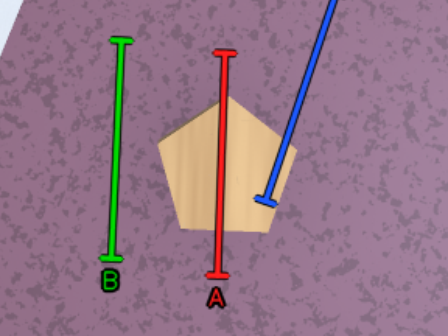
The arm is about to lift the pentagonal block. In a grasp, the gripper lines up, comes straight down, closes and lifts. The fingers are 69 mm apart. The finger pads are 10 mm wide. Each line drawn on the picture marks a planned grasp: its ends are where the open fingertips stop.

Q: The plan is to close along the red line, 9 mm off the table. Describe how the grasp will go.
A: It's held firmly, and lifts cleanly.
